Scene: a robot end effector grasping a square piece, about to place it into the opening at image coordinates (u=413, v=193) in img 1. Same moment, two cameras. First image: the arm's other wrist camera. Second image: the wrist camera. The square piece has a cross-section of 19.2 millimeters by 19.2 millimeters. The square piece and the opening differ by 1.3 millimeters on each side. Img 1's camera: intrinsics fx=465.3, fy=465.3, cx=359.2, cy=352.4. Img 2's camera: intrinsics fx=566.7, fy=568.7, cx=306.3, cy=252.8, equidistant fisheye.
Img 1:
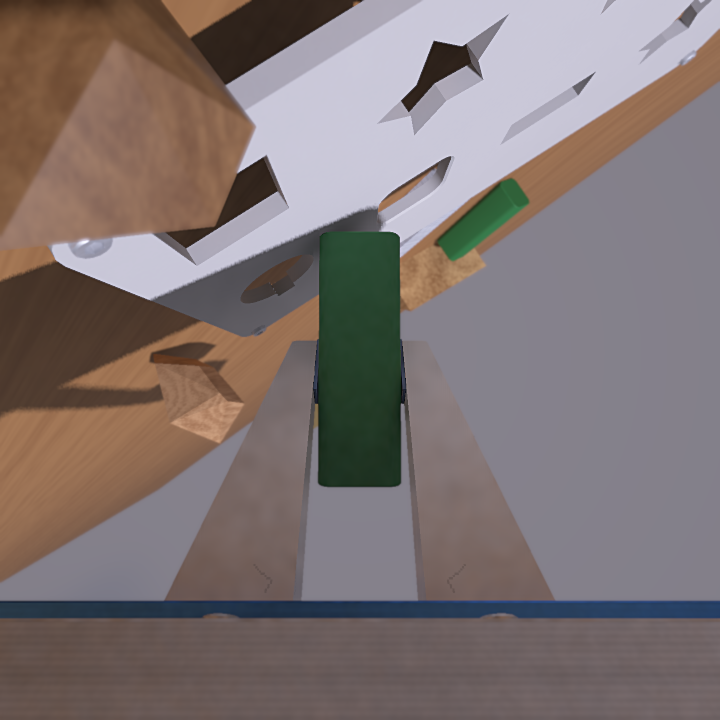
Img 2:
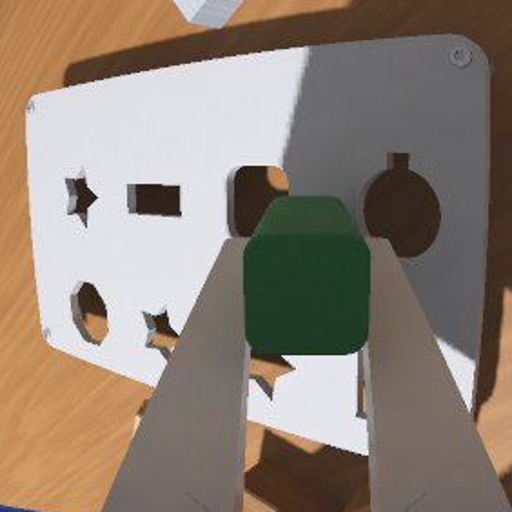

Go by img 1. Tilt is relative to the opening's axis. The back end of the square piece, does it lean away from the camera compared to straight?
No
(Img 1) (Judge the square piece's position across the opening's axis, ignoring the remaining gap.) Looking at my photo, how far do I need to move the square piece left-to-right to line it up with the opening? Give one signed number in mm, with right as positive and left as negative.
+18.3 mm
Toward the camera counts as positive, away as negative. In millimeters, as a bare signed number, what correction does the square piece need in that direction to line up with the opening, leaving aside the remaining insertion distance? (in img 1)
-10.4
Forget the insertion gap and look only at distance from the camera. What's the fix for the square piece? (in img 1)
Move it away from the camera.
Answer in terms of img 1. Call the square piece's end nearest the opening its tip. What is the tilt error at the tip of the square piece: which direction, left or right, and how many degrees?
Right, 32°
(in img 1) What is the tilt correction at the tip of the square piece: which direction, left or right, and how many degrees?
Left, 32°
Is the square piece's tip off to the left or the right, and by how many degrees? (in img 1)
The right, 32°
